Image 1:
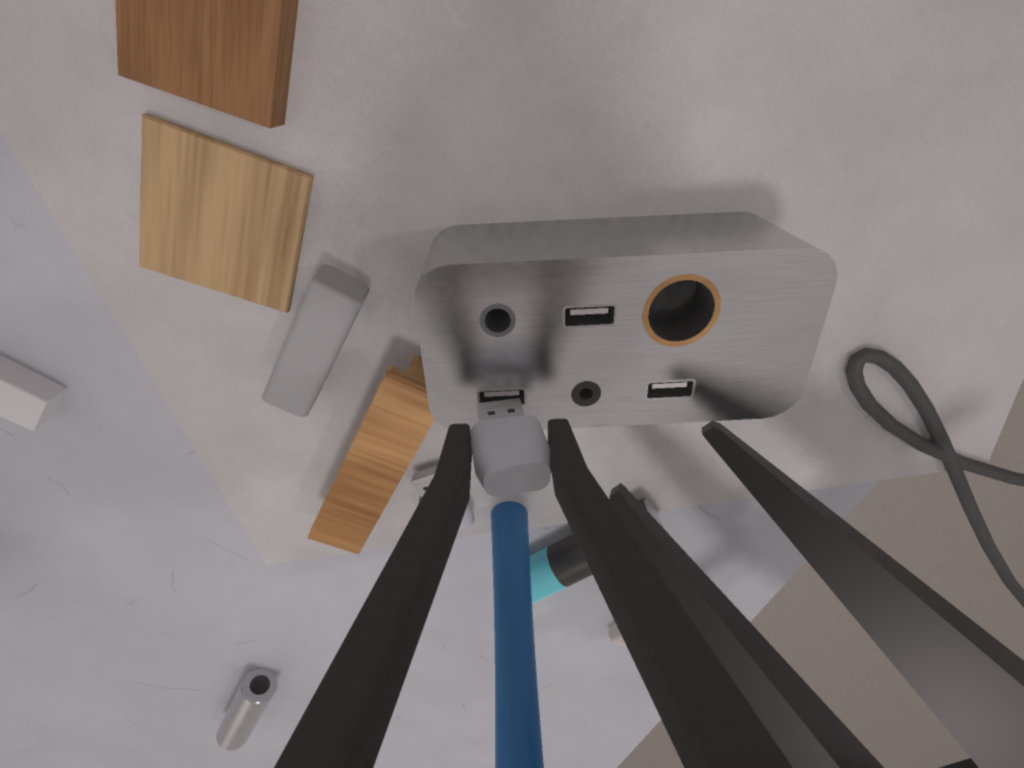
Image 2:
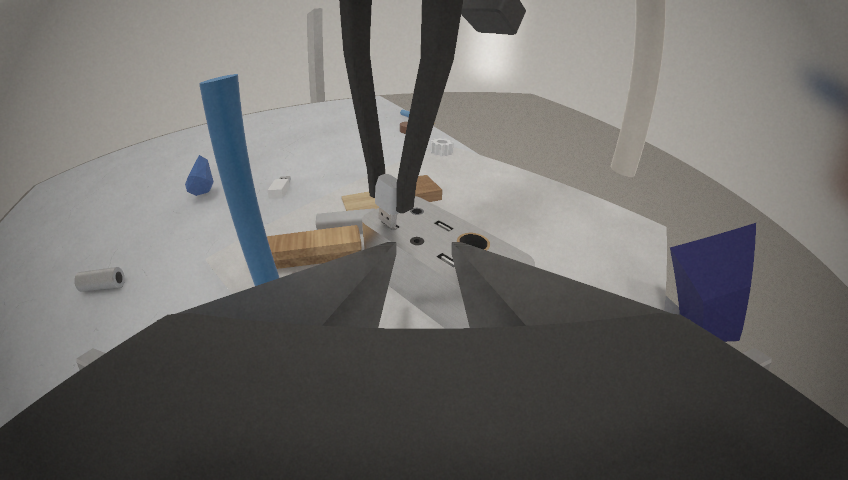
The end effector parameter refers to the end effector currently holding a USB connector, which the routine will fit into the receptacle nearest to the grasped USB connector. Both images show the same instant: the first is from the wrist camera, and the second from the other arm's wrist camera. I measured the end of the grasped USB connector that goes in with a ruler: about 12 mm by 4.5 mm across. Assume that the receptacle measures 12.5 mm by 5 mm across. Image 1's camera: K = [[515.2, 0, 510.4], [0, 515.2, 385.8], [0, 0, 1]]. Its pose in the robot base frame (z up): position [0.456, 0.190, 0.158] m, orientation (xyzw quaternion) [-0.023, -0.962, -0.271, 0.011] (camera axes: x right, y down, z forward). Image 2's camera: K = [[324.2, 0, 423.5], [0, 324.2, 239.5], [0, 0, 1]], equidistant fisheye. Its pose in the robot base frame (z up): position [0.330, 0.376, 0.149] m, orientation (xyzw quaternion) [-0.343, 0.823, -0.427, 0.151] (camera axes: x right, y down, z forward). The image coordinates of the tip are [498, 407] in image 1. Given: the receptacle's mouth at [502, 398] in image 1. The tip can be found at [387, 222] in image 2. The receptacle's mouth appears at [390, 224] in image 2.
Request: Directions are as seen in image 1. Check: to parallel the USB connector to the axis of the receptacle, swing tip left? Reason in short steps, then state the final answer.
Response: Tip at [498, 407]
20 mm back along its center line: [510, 452]
If it were straight, that would be at [499, 452]
The difference has a component of 10.8 px right
At about 4.12 px/mm, that's 10.8 / 4.12 = 2.6 mm
Its back end leans asin(2.6 / 20) = 7° that way, so its tip points left
Answer: no

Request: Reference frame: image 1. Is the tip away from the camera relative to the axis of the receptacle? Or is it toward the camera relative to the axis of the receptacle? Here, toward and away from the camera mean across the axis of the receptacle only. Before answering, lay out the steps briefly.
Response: Image 1: tip at [498, 407], receptacle at [502, 398]
Image 2: tip at [387, 222], receptacle at [390, 224]
Let g be the gap along the axis, d the offset away from image 1's camera, and s the offset to the right in image 1
s ≈ -1.0 mm
In image 1 it looks 2.5 mm out along the axis: 0.54 g + 0.84 d + 0.01 s = 2.5
In image 2 it looks 1.4 mm out along the axis: 0.83 g - 0.35 d - 0.43 s = 1.4
Solving: g = 1.9 mm, d = 1.8 mm
Answer: away

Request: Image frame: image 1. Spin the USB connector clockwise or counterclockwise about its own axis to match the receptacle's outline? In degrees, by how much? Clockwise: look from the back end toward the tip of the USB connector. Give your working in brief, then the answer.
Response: Across its tip, its midline runs from [477, 409] to [520, 404]
Matched to the receptacle, that would run from [477, 409] to [520, 404]
So it's rolled about 0°
Answer: 0°
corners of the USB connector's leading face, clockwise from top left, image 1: [476, 402], [519, 397], [520, 411], [477, 416]
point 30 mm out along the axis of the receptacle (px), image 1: [504, 469]
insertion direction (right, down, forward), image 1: [-0.03, -0.52, 0.85]
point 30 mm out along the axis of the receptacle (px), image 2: [389, 180]
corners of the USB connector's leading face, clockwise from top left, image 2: [378, 218], [383, 215], [396, 225], [390, 228]
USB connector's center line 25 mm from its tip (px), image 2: [390, 188]
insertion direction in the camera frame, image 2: [-0.05, 0.81, 0.59]
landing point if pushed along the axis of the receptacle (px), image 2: [387, 224]
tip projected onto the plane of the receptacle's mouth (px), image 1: [498, 403]
